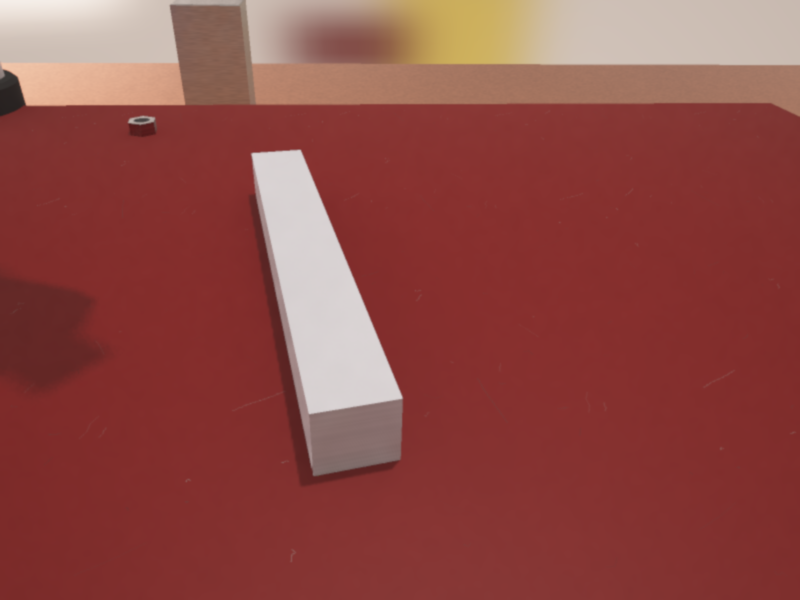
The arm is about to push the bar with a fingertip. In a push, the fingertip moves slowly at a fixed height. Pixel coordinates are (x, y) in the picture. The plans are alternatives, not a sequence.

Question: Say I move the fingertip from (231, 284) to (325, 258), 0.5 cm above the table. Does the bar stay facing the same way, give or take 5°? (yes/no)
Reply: no

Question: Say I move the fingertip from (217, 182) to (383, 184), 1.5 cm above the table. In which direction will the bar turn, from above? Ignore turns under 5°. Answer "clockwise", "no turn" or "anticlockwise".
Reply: clockwise

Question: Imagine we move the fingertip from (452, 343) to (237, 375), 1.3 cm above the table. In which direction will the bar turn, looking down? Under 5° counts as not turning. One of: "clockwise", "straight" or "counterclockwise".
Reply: clockwise

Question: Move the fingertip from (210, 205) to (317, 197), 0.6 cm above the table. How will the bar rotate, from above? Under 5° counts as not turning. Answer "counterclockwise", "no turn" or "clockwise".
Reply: clockwise
